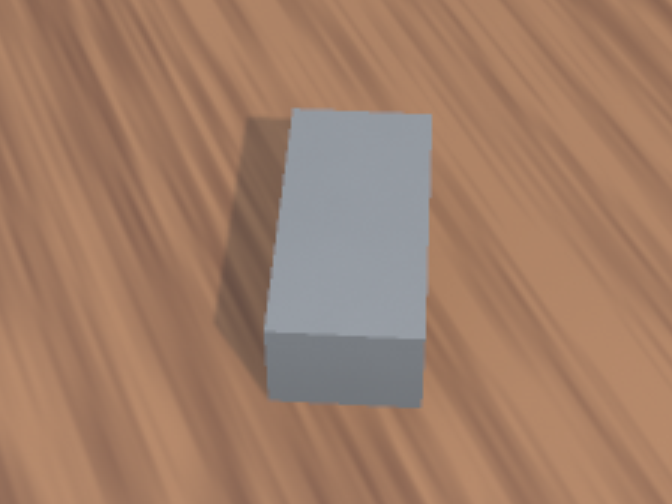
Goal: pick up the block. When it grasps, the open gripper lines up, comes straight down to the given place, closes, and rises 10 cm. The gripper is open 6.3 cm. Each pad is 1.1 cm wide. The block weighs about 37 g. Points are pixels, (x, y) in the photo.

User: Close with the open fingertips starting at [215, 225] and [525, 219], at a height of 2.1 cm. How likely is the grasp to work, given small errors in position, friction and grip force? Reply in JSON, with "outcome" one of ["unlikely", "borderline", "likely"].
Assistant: {"outcome": "borderline"}
